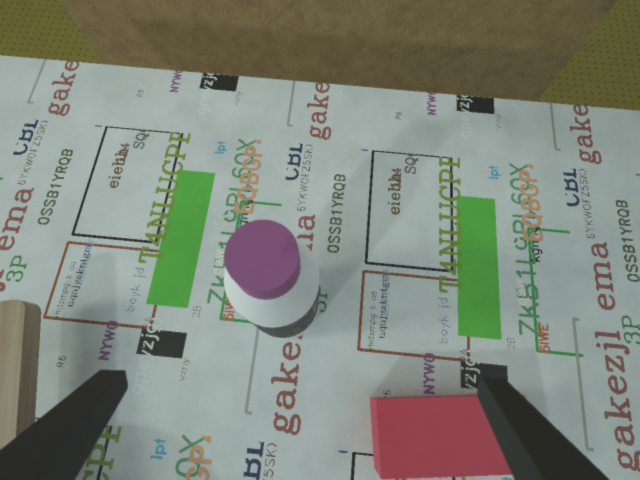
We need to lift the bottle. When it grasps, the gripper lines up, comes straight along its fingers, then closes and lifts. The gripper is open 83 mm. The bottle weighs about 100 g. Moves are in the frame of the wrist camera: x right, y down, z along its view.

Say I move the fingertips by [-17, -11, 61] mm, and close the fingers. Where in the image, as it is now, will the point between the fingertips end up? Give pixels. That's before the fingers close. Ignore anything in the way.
[265, 297]

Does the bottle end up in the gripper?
No

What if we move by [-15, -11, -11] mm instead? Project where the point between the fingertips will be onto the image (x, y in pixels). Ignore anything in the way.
[228, 349]

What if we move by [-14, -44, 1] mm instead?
[243, 196]

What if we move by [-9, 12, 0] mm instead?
[264, 430]

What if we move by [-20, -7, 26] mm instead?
[239, 328]
